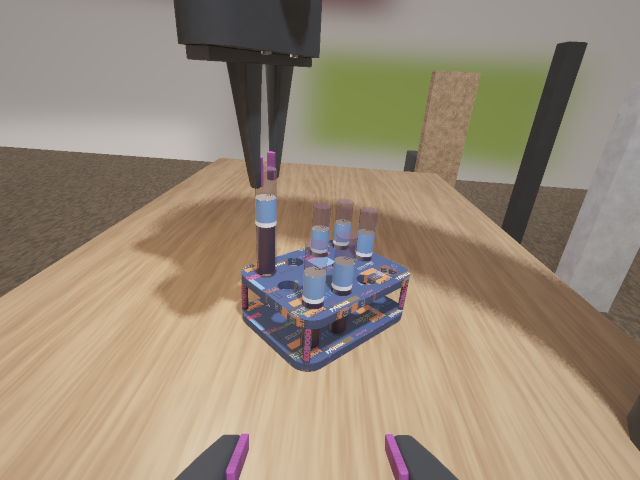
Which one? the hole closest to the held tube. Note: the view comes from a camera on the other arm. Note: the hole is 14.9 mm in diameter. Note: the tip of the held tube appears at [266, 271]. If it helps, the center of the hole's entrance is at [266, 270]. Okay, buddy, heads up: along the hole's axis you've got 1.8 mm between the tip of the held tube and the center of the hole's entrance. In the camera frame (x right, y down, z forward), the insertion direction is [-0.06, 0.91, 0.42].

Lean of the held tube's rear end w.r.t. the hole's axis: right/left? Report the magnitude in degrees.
left, 1°

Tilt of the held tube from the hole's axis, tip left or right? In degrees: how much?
right, 1°

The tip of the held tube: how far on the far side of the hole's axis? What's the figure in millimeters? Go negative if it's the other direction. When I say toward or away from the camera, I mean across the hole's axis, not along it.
-4

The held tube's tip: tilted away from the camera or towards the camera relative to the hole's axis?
away

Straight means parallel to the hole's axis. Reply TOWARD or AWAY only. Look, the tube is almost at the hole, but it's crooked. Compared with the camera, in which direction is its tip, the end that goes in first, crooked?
AWAY

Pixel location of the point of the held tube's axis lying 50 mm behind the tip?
[265, 207]

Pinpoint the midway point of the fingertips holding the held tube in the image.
[265, 182]

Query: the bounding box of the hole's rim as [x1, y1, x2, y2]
[256, 266, 276, 275]

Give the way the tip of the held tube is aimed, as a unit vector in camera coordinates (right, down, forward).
[-0.05, 0.89, 0.45]

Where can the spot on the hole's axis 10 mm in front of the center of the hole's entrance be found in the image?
[266, 259]

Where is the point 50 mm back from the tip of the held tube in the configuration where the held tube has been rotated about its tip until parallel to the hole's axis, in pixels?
[267, 207]

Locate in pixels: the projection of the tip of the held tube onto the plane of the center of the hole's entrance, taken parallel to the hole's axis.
[266, 273]

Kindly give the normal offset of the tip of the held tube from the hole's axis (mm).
4 mm
